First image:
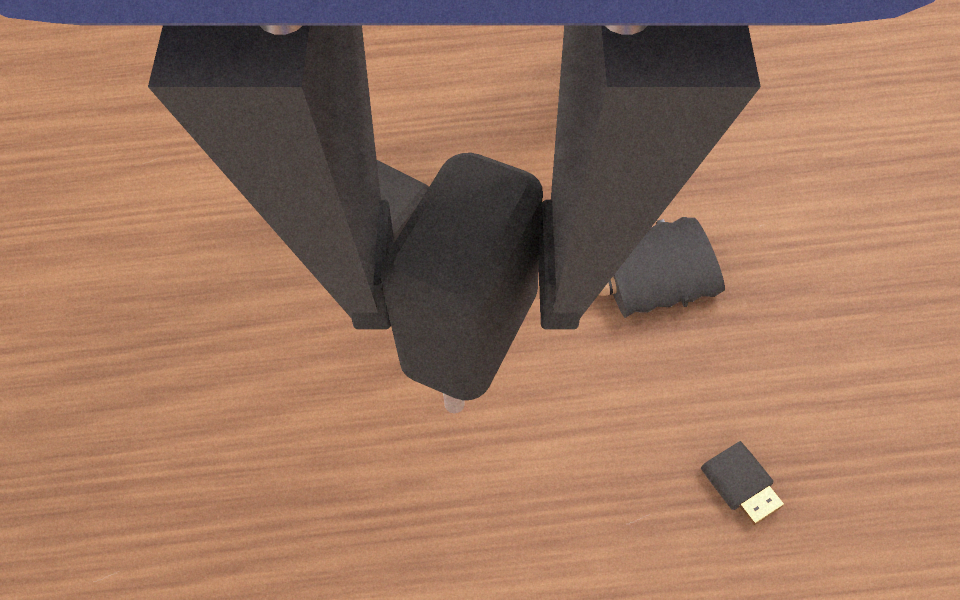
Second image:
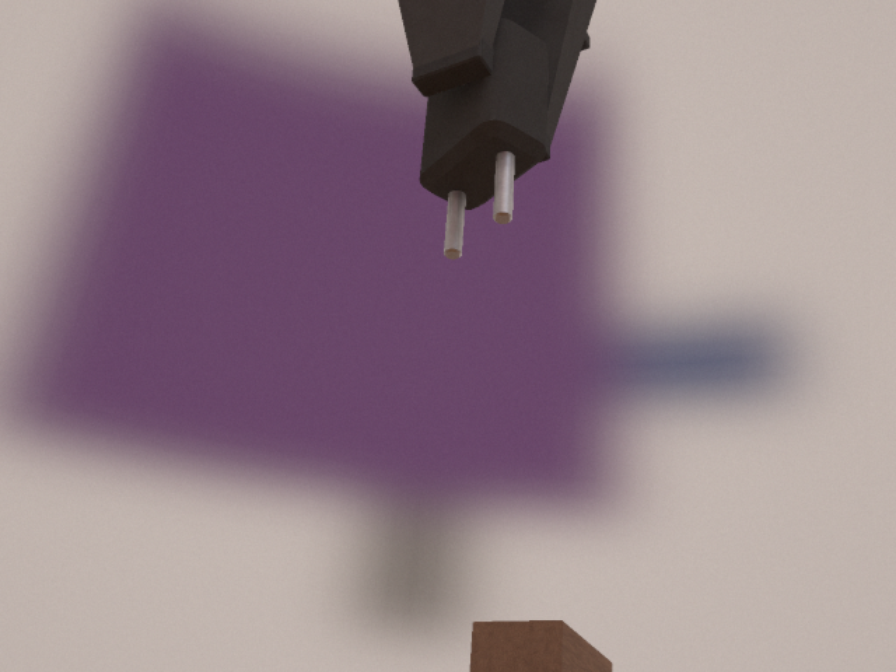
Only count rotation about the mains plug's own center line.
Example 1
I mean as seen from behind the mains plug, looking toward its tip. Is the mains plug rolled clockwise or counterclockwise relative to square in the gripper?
Clockwise

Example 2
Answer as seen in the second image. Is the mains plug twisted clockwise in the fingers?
No
